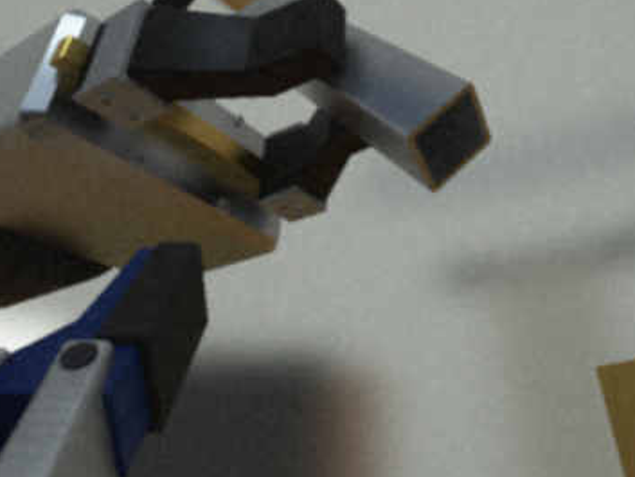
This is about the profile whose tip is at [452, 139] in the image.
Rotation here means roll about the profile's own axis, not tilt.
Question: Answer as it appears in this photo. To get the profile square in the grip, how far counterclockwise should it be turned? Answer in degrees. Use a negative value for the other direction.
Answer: 16
